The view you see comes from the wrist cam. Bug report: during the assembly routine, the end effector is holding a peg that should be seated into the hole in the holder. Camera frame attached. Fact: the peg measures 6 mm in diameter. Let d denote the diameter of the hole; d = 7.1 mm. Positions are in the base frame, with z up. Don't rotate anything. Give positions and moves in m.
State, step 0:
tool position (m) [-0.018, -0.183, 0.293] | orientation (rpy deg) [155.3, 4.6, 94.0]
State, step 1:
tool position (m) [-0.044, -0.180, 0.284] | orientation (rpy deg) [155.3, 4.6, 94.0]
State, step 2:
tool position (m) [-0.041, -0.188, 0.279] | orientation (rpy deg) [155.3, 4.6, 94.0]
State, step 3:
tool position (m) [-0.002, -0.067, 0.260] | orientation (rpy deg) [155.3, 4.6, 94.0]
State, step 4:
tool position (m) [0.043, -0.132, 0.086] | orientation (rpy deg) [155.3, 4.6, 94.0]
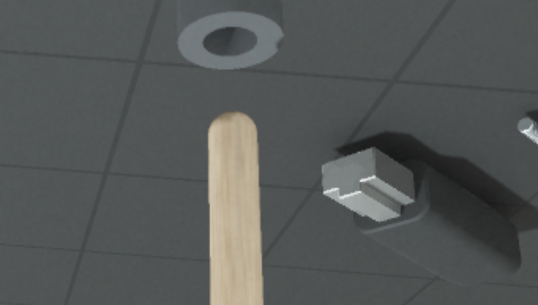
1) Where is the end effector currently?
[0.043, -0.132, 0.086]

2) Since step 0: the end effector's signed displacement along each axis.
[0.061, 0.051, -0.207]

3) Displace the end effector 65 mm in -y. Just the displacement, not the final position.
[0.000, -0.065, 0.000]
